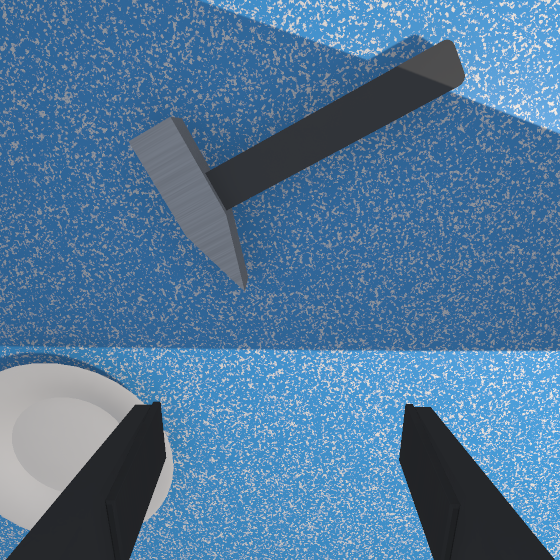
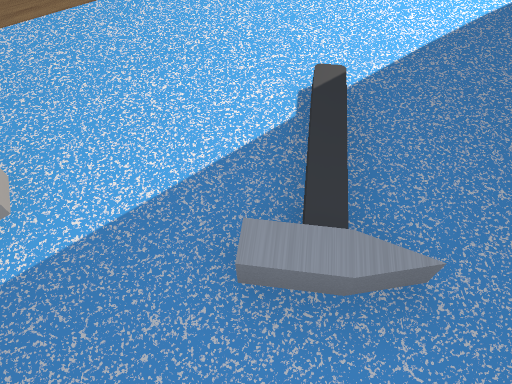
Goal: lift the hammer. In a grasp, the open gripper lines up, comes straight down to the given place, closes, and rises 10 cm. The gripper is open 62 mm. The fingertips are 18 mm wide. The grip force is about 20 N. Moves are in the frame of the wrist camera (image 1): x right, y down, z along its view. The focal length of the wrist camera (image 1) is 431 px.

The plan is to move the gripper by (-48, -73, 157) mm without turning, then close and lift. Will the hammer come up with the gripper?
Yes
